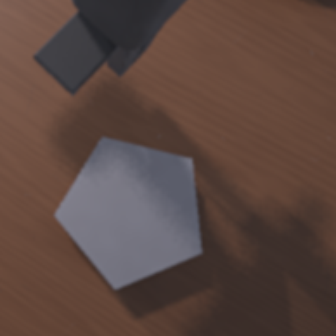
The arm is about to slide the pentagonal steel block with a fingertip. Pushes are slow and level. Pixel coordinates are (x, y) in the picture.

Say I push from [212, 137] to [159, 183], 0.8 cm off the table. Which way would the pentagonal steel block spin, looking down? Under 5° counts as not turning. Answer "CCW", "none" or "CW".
none
